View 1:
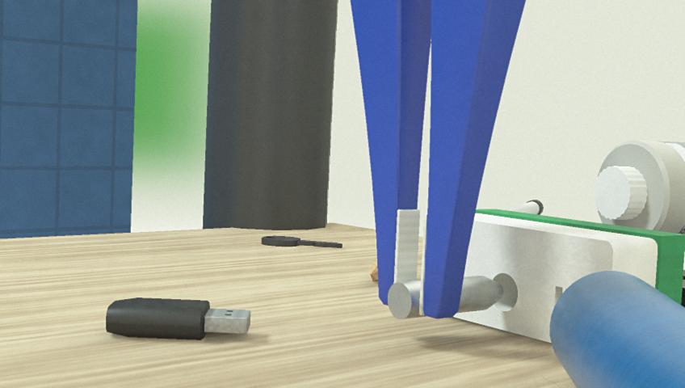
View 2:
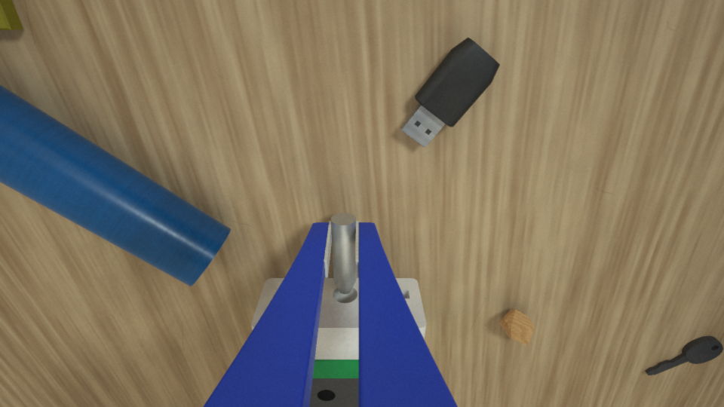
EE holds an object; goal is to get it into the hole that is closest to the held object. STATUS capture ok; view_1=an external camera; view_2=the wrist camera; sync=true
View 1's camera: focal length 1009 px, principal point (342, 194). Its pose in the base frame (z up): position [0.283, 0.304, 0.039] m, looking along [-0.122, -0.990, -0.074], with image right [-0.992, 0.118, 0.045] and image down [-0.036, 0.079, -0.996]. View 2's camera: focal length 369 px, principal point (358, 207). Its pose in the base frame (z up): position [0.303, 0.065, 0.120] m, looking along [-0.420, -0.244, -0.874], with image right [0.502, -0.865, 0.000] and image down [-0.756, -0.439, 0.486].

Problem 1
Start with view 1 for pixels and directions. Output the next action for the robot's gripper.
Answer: It's lined up and straight, so guide it straight in.
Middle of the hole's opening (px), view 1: (503, 292)
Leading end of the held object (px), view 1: (496, 291)
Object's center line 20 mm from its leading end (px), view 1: (447, 296)
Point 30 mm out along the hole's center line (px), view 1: (429, 299)
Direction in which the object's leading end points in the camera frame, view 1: [0.80, -0.01, 0.60]
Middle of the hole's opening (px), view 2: (345, 294)
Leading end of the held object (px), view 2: (345, 289)
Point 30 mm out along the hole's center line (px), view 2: (343, 240)
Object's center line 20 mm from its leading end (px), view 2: (344, 254)
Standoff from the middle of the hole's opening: 3.1 mm
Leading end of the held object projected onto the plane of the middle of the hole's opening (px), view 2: (345, 294)
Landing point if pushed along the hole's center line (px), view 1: (503, 290)
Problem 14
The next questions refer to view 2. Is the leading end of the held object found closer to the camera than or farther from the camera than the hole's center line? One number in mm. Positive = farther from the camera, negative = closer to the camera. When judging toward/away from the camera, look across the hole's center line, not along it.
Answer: -0.4
